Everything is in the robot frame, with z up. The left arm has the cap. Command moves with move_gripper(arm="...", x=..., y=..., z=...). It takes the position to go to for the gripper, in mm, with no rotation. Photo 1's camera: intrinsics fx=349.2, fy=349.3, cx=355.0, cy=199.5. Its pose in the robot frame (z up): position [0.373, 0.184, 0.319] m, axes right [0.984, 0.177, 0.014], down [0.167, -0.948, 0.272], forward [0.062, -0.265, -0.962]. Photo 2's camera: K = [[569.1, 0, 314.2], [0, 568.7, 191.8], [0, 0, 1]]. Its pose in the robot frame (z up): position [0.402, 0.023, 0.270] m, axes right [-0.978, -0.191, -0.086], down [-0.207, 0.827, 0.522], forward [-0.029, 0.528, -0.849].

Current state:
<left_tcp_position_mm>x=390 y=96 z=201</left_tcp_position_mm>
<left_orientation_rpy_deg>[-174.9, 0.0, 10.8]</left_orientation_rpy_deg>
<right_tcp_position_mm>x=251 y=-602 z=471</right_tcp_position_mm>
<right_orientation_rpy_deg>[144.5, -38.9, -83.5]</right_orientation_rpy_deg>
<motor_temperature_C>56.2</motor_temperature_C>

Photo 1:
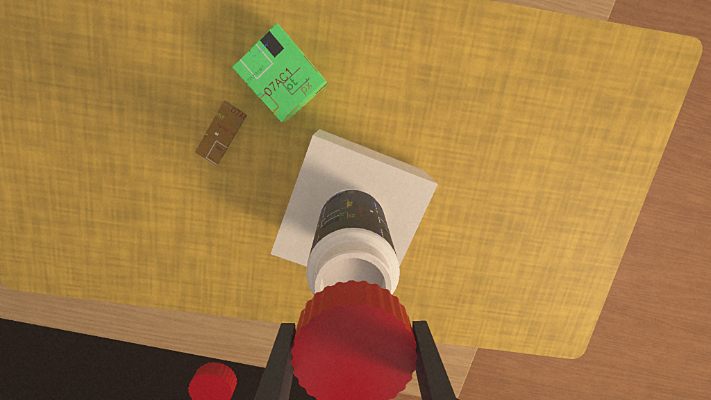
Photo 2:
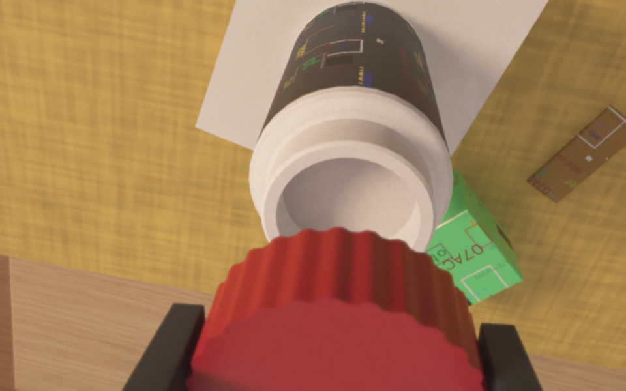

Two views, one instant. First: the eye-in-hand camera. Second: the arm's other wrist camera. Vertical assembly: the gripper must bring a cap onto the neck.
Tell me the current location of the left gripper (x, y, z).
x=390 y=96 z=201

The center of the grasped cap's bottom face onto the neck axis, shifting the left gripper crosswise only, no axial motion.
move_gripper(arm="left", x=390, y=96, z=201)

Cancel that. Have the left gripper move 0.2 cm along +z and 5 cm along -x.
move_gripper(arm="left", x=340, y=96, z=203)
